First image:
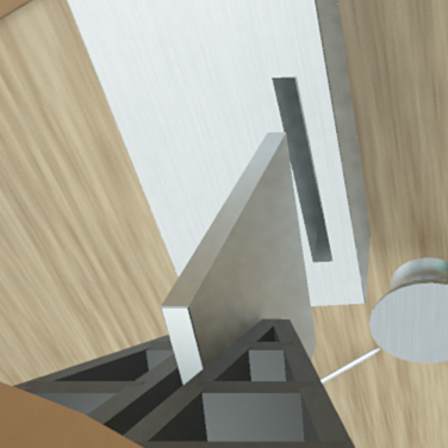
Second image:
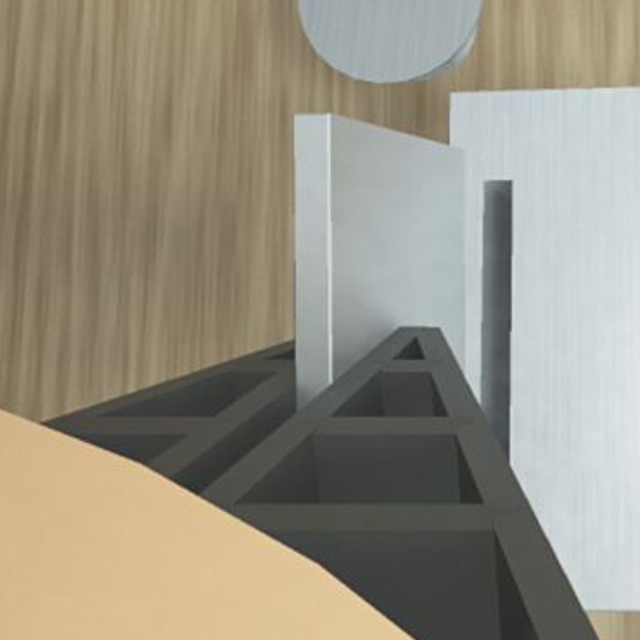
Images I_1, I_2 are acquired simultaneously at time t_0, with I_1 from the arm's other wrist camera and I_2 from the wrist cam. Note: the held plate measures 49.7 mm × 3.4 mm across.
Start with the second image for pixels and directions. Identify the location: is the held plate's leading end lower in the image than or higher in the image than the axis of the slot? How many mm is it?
Lower, 0.2 mm

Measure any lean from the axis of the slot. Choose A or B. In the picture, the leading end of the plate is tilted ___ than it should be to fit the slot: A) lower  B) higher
B

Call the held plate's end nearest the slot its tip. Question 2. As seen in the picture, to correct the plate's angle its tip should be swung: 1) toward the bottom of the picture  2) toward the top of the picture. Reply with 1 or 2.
1

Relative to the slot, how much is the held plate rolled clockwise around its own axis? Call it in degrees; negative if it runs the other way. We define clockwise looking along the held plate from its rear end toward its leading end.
+1

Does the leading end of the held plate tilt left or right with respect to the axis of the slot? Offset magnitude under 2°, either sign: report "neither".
Left

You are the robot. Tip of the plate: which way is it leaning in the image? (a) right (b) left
b
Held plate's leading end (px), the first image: [294, 246]
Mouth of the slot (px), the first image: [305, 179]
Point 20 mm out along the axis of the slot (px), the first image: [295, 236]
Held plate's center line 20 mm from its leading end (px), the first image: [271, 304]
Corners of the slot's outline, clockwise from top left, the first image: [271, 77], [296, 76], [333, 261], [312, 262]
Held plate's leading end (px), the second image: [453, 322]
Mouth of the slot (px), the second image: [496, 331]
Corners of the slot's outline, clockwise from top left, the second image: [483, 180], [513, 179], [509, 489], [478, 489]
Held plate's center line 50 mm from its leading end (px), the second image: [331, 375]
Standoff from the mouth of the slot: 23.4 mm
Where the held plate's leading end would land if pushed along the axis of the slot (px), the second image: [494, 332]
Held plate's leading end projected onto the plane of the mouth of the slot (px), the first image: [306, 178]

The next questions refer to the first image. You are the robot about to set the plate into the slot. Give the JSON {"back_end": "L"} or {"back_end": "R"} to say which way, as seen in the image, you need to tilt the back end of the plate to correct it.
{"back_end": "R"}

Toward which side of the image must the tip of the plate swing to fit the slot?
Left
